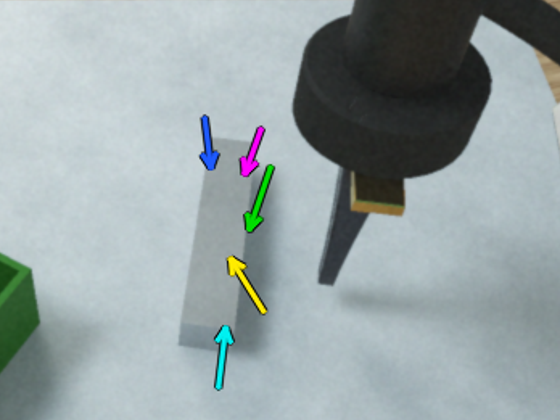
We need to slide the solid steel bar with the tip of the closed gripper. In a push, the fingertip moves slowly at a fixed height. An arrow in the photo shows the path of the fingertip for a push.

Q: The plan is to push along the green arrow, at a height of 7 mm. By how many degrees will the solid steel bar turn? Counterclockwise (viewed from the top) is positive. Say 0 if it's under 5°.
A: 0
